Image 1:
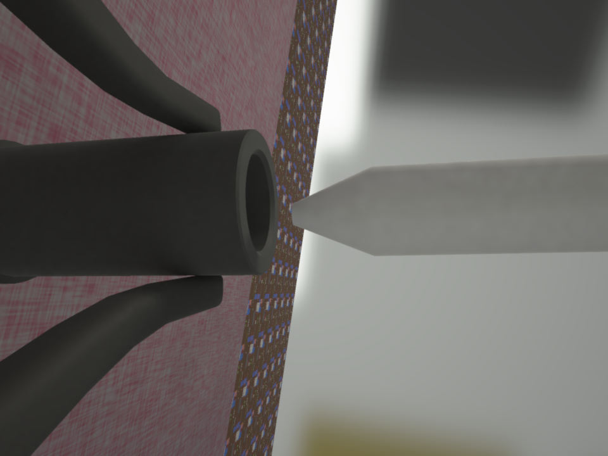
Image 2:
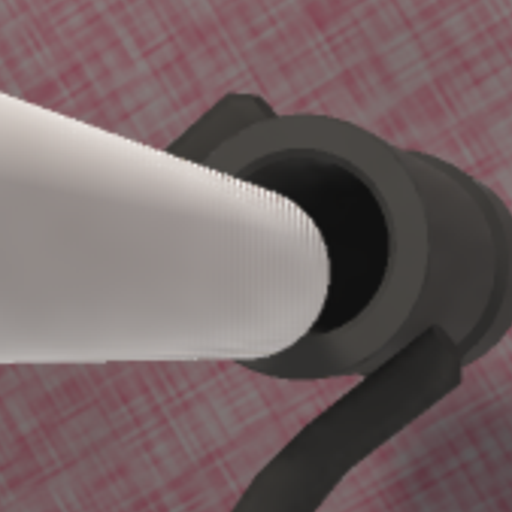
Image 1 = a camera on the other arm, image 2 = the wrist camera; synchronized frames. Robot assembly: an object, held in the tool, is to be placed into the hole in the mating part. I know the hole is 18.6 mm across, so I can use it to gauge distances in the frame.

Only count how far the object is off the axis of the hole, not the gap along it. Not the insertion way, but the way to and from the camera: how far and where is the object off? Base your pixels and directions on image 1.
3 mm too close to the camera
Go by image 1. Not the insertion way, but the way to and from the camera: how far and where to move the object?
3 mm farther from the camera
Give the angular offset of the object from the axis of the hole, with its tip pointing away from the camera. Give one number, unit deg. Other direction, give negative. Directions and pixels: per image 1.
-1
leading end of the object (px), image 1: [293, 214]
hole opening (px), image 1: [262, 202]
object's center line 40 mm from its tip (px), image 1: [530, 205]
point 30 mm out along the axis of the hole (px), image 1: [425, 196]
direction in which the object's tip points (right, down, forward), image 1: [-0.99, 0.03, 0.15]
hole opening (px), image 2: [298, 246]
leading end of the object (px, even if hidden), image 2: [279, 279]
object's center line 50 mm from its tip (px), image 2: [124, 253]
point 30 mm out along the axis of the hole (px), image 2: [220, 231]
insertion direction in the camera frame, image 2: [0.31, 0.03, 0.95]
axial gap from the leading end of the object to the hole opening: 7 mm
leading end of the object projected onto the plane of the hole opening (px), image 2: [294, 280]
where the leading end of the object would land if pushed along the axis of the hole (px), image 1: [258, 215]
